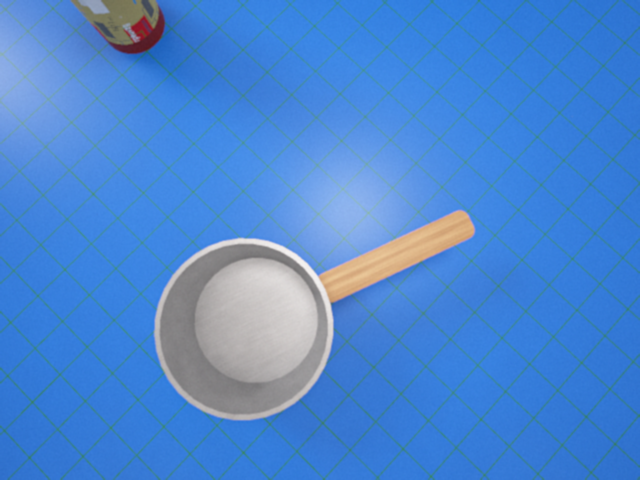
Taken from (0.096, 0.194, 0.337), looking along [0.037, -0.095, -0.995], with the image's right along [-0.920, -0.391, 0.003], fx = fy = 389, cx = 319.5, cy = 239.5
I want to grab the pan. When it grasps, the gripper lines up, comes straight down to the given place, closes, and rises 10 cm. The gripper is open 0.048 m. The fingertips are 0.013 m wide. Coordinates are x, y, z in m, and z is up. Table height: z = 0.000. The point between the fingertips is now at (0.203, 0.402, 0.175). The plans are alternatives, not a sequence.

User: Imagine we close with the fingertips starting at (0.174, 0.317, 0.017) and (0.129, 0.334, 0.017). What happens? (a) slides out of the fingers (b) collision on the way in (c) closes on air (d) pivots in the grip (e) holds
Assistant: c

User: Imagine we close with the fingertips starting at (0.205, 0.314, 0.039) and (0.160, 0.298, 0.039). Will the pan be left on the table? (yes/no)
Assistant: yes
